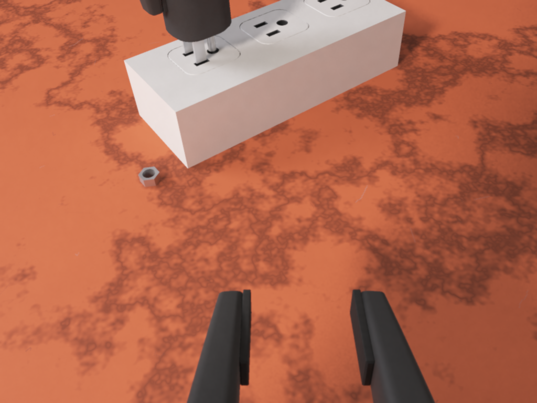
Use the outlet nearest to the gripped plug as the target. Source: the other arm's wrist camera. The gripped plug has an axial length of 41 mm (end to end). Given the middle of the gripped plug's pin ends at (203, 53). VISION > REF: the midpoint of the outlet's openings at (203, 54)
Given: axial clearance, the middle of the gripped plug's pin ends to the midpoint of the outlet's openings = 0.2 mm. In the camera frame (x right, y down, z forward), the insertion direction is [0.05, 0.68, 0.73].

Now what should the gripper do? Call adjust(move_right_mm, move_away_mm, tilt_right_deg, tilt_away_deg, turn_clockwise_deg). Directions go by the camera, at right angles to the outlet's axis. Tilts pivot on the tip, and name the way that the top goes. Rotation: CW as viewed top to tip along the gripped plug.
adjust(0.2, -0.5, 0, 0, 0)
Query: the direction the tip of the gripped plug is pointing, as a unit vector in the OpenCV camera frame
[0.05, 0.68, 0.73]
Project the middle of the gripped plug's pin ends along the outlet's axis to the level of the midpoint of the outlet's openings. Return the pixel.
(203, 53)
